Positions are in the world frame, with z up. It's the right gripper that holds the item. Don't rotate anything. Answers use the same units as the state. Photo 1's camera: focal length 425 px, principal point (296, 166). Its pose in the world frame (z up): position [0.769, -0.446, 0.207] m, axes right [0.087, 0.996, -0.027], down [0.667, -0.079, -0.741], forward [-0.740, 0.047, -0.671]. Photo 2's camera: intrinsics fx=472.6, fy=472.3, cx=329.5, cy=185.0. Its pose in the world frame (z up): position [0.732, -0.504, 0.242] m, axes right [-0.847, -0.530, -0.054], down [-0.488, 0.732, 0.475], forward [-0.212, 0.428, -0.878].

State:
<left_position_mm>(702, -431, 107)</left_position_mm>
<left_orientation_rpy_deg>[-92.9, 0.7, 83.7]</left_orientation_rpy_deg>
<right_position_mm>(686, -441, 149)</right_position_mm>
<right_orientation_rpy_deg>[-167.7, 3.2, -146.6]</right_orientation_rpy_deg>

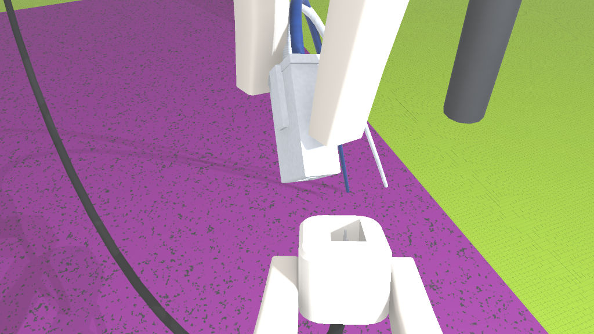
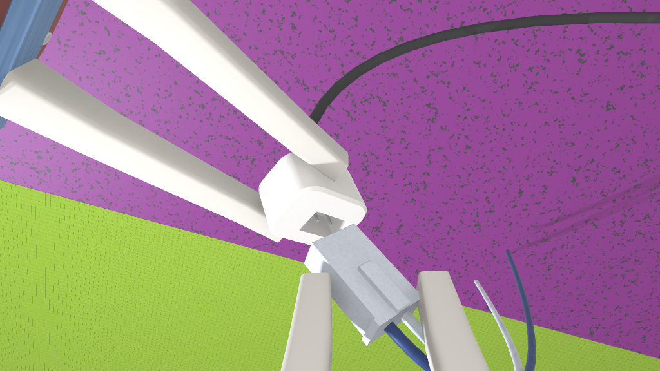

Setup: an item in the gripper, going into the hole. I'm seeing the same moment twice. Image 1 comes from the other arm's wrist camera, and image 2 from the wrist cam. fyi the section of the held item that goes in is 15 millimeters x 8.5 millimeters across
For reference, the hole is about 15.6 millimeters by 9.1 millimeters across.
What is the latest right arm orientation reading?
[-167.7, 3.2, -146.6]
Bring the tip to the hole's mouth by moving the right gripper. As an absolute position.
(682, -431, 125)
